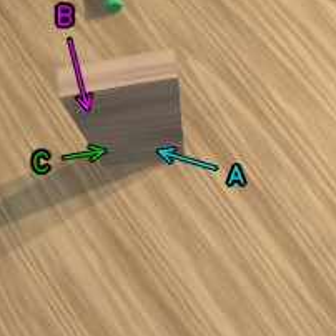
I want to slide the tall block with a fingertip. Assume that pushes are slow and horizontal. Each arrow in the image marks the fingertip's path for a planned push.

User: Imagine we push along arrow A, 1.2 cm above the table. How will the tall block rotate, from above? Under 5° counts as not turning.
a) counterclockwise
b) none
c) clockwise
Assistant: a
